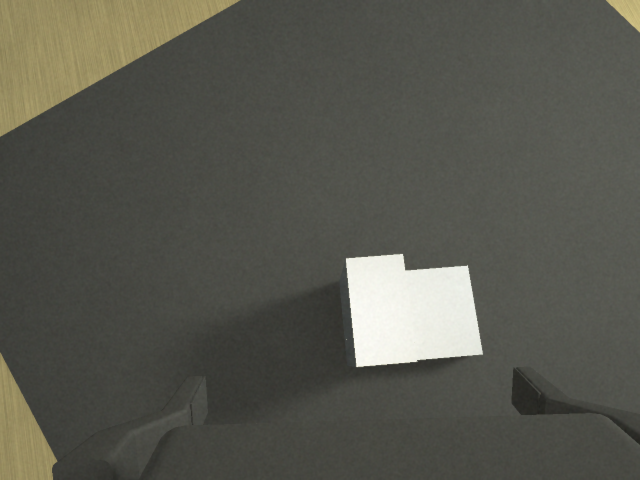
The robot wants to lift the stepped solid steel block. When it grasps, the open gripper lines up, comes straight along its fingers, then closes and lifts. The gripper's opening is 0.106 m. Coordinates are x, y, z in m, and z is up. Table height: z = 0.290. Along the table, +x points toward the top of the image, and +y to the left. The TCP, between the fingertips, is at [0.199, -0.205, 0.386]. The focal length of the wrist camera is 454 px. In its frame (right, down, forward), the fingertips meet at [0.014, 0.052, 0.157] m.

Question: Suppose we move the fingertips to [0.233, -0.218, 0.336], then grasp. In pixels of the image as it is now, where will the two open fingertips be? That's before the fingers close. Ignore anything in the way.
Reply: [261, 311] and [485, 305]

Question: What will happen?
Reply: It's held firmly, and lifts cleanly.
